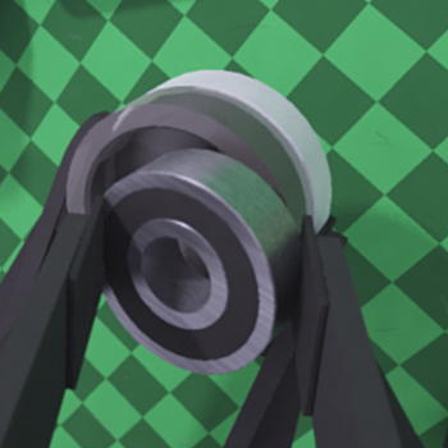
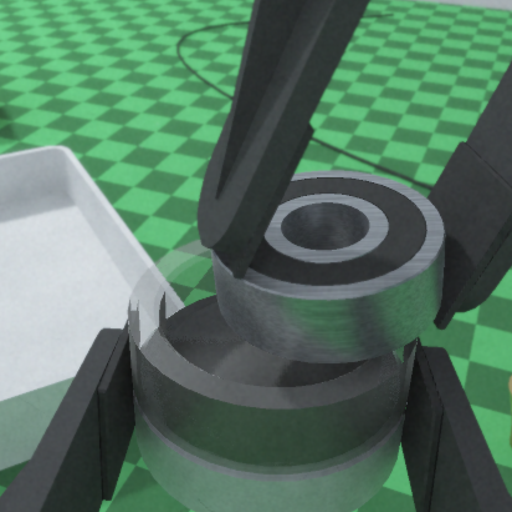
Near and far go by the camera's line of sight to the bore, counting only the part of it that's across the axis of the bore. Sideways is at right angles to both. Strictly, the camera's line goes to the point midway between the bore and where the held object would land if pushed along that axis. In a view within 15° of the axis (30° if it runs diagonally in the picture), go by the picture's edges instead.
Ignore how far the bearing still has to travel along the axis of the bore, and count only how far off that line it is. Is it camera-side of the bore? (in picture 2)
No.

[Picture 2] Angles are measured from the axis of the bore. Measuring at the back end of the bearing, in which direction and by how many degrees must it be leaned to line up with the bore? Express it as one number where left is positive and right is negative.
-6°

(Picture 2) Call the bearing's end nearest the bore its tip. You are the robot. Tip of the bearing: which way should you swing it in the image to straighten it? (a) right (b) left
b

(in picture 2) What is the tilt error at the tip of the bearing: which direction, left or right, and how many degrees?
Right, 6°

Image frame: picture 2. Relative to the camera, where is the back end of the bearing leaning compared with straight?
Toward the camera

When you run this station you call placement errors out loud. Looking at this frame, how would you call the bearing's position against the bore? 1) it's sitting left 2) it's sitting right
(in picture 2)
2
